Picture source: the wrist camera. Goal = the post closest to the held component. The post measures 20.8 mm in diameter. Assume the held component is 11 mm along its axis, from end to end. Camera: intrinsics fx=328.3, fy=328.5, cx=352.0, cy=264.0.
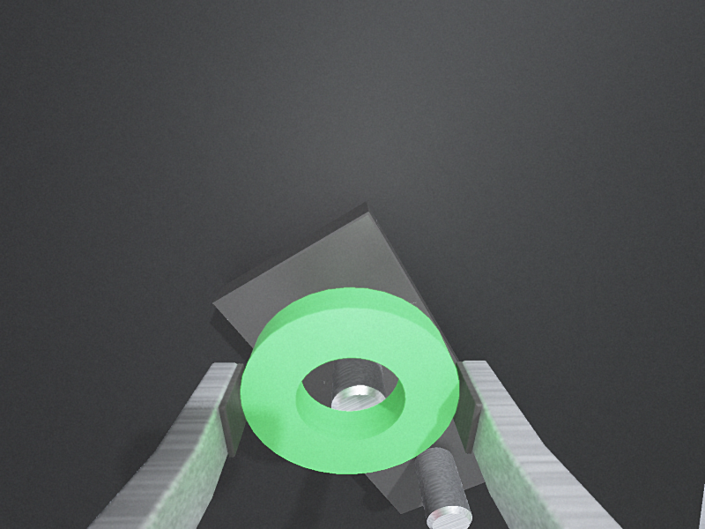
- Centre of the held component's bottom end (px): [350, 374]
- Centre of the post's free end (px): [359, 411]
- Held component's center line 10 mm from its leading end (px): [350, 399]
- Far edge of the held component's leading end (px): [353, 442]
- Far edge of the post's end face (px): [360, 428]
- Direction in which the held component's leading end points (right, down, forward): [-0.02, -0.40, 0.92]
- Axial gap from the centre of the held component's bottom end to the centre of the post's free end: 8.9 mm
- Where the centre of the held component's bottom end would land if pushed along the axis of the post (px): [349, 355]

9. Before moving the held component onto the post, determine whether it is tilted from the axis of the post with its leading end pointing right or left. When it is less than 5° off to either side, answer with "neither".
neither

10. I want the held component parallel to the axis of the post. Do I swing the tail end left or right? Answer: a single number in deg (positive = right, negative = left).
0

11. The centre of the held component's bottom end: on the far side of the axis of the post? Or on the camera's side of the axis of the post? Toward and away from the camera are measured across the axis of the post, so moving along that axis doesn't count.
Camera's side
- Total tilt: 0°
